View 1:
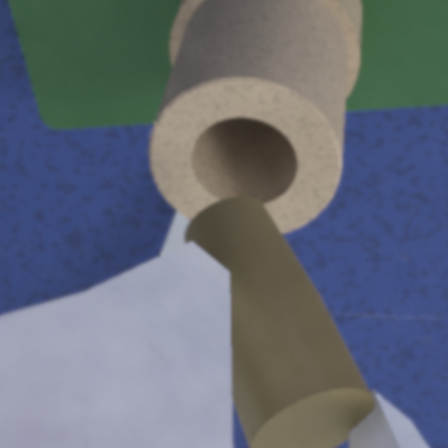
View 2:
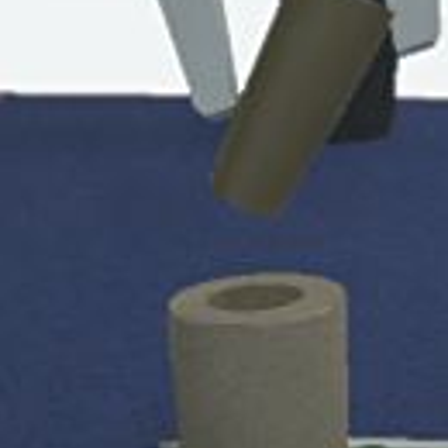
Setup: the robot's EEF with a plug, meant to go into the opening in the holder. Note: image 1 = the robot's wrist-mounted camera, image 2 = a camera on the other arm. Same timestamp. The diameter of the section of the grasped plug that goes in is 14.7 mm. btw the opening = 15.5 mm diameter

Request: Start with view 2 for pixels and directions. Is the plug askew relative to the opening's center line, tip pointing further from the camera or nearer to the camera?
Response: further

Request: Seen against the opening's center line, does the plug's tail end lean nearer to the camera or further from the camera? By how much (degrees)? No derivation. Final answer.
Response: 3 degrees nearer

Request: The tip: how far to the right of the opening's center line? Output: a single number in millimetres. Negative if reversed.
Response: -0.8

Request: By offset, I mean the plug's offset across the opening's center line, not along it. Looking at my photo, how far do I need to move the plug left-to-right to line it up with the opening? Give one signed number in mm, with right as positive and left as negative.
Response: +0.8 mm

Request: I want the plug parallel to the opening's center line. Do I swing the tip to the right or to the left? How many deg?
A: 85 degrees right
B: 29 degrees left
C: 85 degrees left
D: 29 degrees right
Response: D

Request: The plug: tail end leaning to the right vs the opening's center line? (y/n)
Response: yes

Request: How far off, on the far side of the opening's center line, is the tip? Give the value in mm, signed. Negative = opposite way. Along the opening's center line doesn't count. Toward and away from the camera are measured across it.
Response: -0.3

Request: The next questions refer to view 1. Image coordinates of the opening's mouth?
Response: [244, 162]

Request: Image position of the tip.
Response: [225, 226]

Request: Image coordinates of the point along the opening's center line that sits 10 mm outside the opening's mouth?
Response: [236, 203]

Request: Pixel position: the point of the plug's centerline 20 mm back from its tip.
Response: [278, 348]

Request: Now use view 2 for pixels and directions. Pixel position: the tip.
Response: [243, 199]

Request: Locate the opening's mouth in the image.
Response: [254, 296]

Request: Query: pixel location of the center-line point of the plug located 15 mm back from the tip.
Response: [289, 104]

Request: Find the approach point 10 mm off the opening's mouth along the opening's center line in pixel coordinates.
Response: [251, 233]

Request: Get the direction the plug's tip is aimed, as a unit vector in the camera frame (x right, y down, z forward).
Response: [-0.38, 0.80, 0.47]

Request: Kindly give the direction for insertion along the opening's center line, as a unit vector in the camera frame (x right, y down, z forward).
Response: [0.12, 0.91, 0.40]

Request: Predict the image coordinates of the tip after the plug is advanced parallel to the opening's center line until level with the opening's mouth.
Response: [249, 297]

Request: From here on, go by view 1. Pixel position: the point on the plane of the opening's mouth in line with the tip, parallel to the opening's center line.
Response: [238, 162]

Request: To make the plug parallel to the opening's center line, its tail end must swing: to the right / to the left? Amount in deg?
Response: 27 degrees left

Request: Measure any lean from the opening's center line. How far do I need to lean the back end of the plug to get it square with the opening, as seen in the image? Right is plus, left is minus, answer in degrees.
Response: -27°

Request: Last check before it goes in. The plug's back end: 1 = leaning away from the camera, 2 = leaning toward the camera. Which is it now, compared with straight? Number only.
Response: 1

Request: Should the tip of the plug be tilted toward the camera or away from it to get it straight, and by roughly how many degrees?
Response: Away from the camera, 11°
